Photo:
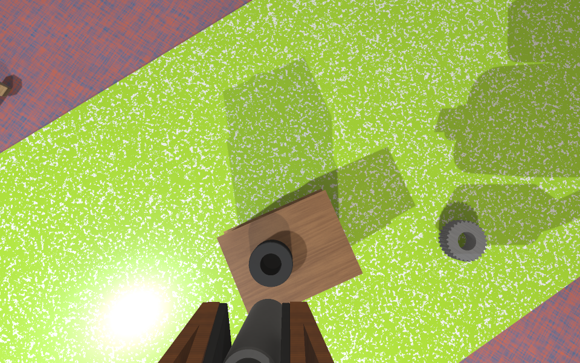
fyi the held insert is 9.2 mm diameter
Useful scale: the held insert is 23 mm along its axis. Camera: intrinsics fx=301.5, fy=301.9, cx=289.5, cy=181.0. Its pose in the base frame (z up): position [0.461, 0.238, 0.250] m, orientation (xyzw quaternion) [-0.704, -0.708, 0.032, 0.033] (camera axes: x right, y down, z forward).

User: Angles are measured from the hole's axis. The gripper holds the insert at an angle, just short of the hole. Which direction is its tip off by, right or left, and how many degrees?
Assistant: Right, 3 degrees
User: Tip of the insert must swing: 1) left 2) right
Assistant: 1
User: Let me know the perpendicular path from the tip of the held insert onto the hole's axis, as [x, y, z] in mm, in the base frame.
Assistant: [1.9, -4.4, 0.0]
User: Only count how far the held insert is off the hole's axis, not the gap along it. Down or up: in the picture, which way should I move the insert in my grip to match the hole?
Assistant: down
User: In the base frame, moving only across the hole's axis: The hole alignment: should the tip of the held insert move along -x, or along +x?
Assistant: +x
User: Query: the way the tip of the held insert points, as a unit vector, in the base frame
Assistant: [-0.03, 0.06, -1.00]
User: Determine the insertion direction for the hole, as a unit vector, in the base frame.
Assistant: [0.00, 0.00, -1.00]
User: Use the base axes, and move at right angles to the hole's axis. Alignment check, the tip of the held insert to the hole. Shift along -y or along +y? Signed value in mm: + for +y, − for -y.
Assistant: -4.4
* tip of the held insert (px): [268, 319]
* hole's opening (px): [270, 264]
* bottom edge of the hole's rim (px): [270, 275]
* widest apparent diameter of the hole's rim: 22 px
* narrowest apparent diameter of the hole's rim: 21 px
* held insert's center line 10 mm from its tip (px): [261, 338]
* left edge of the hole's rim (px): [260, 264]
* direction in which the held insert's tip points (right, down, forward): [0.06, 0.06, 1.00]
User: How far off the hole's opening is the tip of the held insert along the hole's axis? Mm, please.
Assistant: Unclear when looking along the axis: about 73 to 89 mm. A look from the side would settle it.
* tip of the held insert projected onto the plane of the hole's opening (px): [279, 260]
